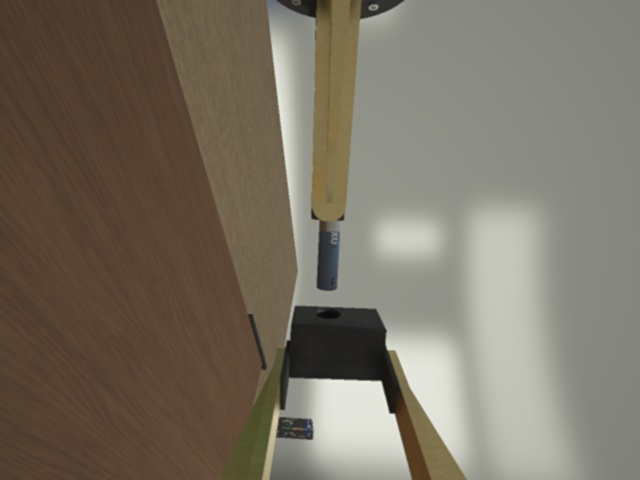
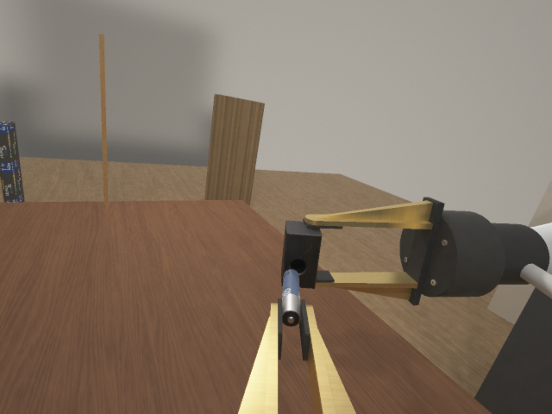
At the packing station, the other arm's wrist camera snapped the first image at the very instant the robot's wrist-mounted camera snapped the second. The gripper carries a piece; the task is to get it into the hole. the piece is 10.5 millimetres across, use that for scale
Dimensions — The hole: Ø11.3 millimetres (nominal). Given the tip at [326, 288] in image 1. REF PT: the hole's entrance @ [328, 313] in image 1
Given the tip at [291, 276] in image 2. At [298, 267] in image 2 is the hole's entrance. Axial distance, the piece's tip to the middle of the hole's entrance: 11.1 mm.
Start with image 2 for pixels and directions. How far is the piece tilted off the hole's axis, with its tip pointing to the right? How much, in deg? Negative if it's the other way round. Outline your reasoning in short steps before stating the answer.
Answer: Tip at [291, 276]
30 mm back along its center line: [291, 302]
If it were straight, that would be at [293, 303]
The difference has a component of 2.5 px to the left
At about 1.74 px/mm, that's 2.5 / 1.74 = 1.4 mm
Its tail end leans asin(1.4 / 30) = 3° that way, so its tip points to the right
So: 3
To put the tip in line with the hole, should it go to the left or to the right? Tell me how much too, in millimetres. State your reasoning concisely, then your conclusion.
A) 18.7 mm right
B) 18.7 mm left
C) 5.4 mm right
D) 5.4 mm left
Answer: Tip at [291, 276], hole at [298, 267]
Gap along the axis ≈ 11.1 mm
Pushed straight in, it lands at [290, 268]
Its miss has a component of 7.5 px to the left
Scale that way ≈ 1.4 px/mm
Offset = 7.5 / 1.4 = 5.4 mm
So: C
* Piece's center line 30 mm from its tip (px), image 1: [329, 228]
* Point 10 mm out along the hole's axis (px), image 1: [329, 294]
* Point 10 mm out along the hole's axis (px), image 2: [299, 274]
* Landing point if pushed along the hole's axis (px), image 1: [325, 309]
